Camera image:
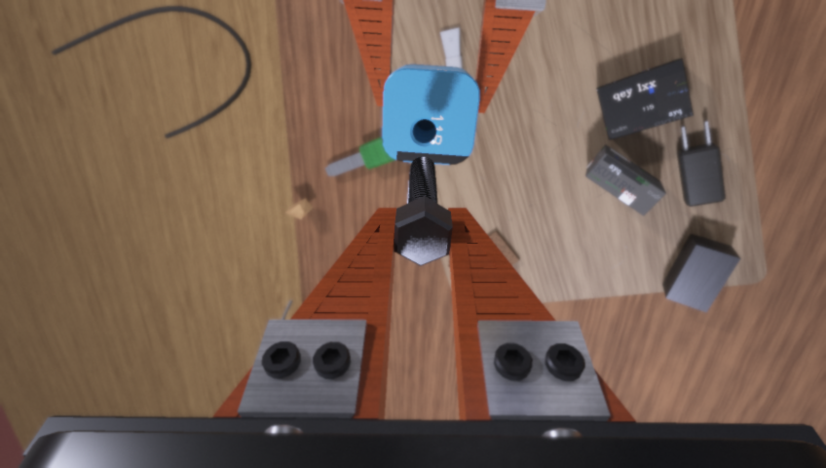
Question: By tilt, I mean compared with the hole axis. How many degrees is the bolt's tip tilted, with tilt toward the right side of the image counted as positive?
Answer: -2°
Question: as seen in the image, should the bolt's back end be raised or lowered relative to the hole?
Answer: it should be raised.
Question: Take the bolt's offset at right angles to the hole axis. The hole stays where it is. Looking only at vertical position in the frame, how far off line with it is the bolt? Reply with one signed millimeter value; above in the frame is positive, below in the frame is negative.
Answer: -6.5 mm
